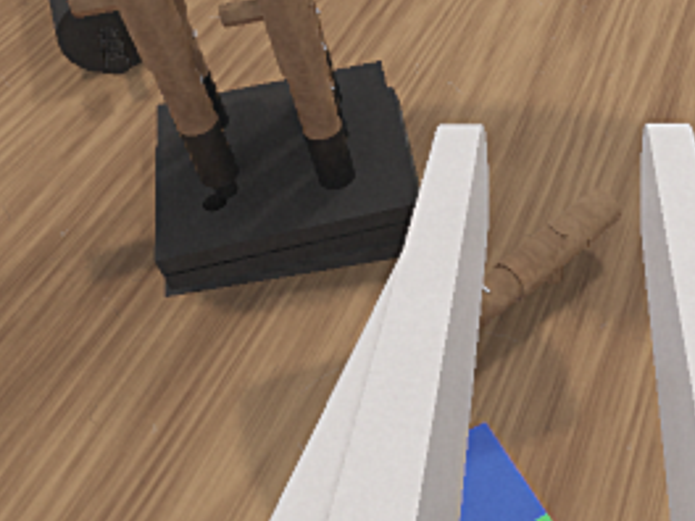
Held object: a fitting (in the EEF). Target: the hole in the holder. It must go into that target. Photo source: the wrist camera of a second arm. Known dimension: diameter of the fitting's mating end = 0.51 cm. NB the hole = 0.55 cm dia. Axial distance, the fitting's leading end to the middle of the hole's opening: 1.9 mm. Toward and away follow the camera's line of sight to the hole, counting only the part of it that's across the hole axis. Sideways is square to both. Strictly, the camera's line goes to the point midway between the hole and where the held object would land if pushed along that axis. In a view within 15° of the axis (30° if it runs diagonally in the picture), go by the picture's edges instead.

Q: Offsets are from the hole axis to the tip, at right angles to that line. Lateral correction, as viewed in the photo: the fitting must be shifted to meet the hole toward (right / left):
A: Left

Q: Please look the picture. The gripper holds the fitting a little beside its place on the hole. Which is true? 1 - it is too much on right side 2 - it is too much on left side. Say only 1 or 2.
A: 1

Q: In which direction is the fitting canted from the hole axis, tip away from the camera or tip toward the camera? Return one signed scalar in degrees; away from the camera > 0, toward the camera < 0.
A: 0
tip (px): (227, 190)
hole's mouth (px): (215, 202)
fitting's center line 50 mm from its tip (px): (149, 12)
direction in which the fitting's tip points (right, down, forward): [0.03, 0.66, 0.75]
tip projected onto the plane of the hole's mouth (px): (229, 196)
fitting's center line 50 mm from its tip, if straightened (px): (149, 12)
